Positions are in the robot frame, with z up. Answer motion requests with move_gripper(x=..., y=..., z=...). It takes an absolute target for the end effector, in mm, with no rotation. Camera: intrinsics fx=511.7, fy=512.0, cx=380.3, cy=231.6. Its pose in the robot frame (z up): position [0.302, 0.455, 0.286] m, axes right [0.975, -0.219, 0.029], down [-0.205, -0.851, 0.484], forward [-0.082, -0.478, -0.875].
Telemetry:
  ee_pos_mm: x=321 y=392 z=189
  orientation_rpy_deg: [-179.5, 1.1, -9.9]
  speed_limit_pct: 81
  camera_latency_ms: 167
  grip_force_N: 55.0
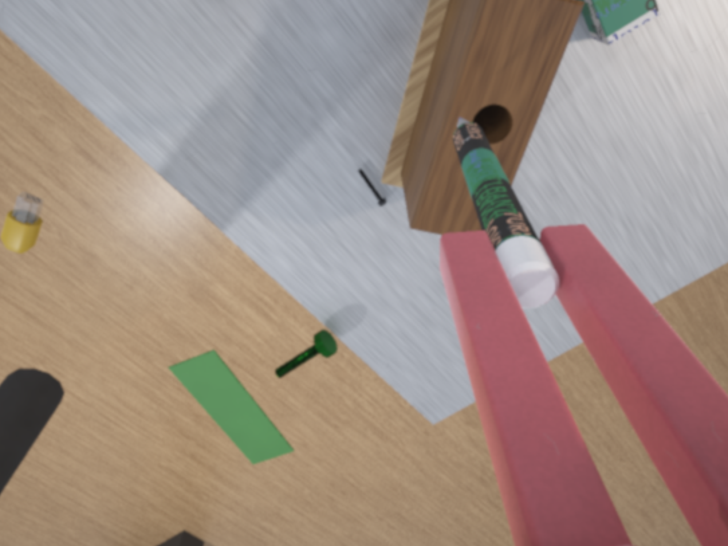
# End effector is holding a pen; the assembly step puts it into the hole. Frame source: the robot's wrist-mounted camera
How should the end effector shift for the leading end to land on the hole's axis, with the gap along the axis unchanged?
move_gripper(x=335, y=383, z=189)

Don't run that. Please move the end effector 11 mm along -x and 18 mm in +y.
move_gripper(x=310, y=410, z=189)
